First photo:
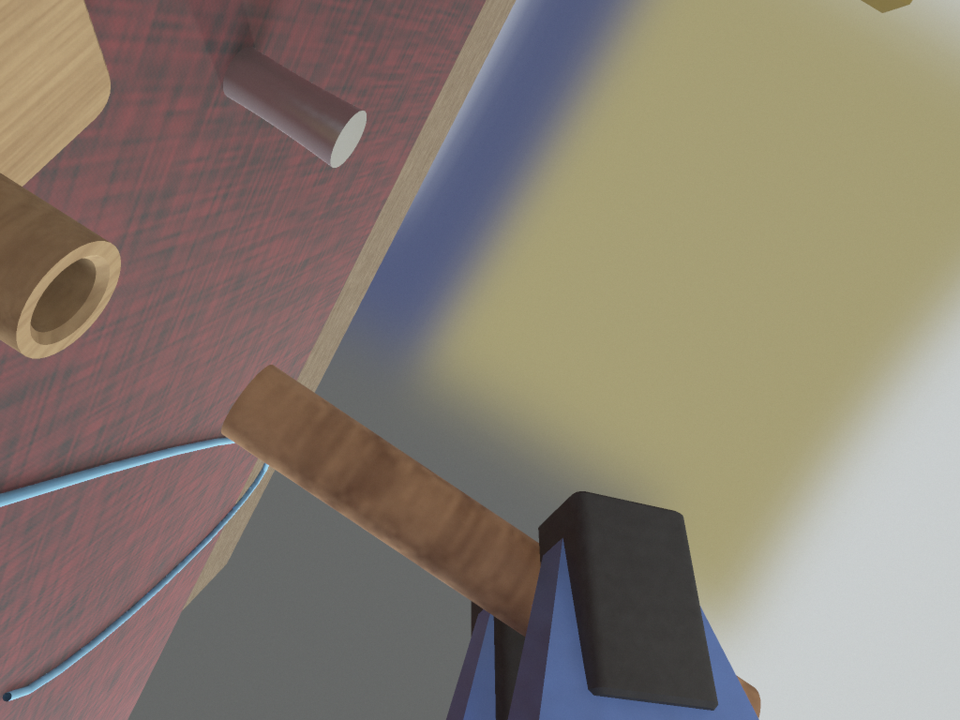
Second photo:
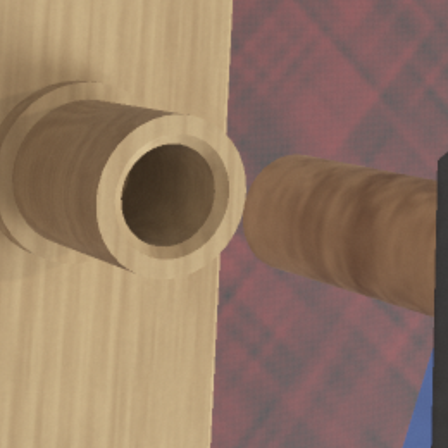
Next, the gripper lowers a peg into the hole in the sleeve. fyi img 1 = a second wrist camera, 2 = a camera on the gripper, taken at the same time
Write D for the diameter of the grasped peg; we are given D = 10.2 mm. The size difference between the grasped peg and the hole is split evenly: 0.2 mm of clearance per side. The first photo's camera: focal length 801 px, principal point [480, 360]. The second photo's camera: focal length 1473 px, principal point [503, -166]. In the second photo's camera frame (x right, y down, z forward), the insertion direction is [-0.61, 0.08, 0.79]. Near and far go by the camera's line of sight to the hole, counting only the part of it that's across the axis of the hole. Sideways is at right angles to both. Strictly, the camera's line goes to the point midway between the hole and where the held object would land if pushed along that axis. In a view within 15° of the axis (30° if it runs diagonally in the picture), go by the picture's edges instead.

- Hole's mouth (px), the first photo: [71, 300]
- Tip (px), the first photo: [248, 399]
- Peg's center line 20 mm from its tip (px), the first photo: [385, 491]
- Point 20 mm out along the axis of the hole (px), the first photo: [210, 388]
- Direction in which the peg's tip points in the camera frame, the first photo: [-0.83, -0.56, 0.00]
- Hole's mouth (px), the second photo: [173, 196]
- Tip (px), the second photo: [292, 211]
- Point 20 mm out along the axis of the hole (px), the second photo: [266, 221]
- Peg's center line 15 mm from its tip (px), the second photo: [388, 235]
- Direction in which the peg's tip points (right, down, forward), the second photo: [-0.64, 0.06, 0.76]
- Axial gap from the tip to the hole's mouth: 24.4 mm
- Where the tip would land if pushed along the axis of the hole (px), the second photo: [175, 182]
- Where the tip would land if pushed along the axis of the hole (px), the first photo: [80, 292]
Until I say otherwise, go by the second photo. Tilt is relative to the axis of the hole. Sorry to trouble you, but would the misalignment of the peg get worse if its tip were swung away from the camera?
No
